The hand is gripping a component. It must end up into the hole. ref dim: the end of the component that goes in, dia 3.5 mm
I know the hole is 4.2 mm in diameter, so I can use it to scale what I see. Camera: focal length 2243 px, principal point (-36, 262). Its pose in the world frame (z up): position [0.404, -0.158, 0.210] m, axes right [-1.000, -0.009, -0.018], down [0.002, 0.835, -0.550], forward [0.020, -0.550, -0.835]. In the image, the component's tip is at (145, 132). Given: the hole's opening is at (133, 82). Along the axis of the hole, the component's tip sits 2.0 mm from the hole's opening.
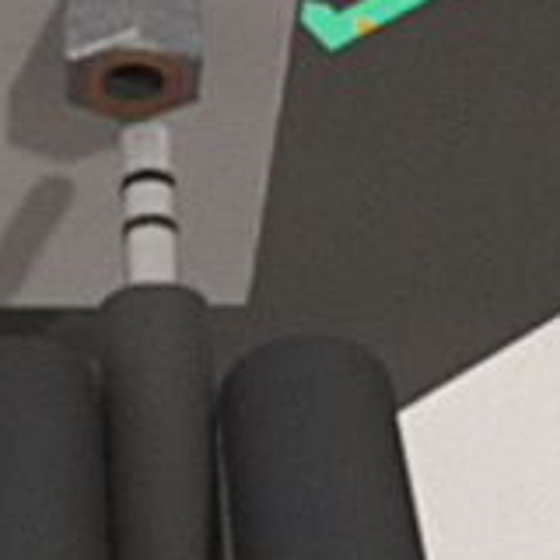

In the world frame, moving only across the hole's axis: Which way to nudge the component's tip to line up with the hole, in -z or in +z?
+z
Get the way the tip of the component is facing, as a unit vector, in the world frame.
[0.00, -1.00, 0.00]
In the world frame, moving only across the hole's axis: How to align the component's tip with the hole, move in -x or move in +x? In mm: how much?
+x, 0.9 mm
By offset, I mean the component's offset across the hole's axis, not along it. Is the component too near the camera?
No
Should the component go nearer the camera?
Yes
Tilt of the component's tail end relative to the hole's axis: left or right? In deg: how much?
0.0°
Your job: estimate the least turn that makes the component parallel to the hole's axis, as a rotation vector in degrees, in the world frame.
[0, 0, 0]
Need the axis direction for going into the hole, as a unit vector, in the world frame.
[0.00, -1.00, 0.00]
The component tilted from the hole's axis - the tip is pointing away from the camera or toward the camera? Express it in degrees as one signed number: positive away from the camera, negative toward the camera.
0.0
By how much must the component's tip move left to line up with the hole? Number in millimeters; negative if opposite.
+0.7
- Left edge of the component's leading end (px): (127, 133)
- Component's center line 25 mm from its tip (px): (160, 466)
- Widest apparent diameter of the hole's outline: 64 px
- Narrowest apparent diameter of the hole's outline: 39 px
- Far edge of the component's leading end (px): (146, 143)
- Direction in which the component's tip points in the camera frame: [0.01, -0.84, 0.55]
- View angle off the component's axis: 53.4°
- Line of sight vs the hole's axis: 52.1°
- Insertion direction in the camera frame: [0.01, -0.84, 0.55]
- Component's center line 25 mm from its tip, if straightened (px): (160, 466)
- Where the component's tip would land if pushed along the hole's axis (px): (144, 108)
